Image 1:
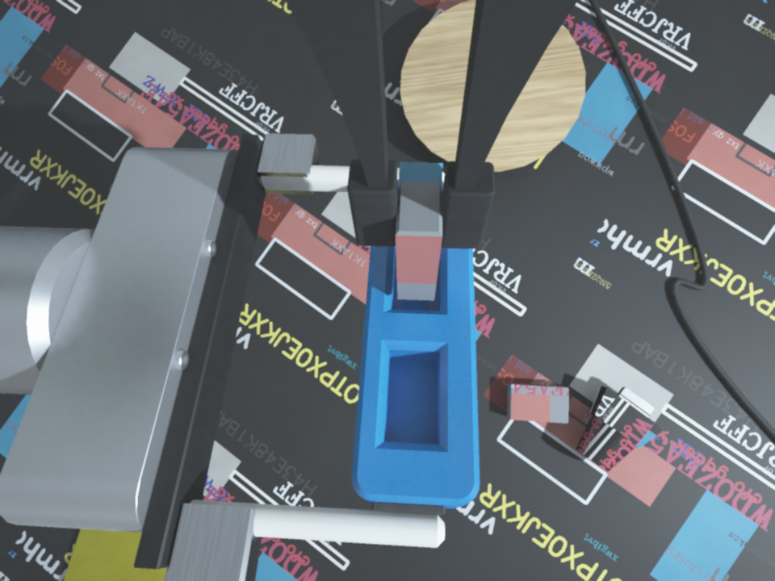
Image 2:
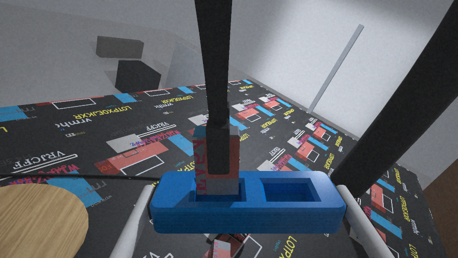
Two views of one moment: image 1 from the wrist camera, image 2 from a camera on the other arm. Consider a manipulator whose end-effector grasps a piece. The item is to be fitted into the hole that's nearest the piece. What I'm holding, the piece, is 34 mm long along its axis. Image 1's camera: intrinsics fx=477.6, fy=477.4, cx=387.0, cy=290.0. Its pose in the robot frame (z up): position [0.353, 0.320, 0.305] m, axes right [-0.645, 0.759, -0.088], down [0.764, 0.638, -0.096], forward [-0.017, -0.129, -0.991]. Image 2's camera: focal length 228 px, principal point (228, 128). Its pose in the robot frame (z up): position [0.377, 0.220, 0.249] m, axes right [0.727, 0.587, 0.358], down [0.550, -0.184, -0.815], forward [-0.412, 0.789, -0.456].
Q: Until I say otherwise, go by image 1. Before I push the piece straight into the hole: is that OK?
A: Yes. It's lined up and straight, so push it straight in.
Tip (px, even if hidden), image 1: (416, 268)
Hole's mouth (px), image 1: (416, 269)
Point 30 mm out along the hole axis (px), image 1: (419, 207)
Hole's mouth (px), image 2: (218, 188)
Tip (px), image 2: (218, 188)
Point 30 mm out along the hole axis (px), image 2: (216, 138)
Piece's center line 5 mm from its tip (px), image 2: (217, 181)
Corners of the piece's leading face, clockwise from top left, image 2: (200, 183), (236, 183), (236, 194), (198, 194)
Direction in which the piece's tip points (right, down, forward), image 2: [0.00, 0.89, 0.45]
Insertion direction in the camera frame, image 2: [0.00, 0.89, 0.45]
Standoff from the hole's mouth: 0 mm
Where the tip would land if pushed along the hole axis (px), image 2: (218, 188)
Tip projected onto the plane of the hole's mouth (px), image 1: (416, 269)
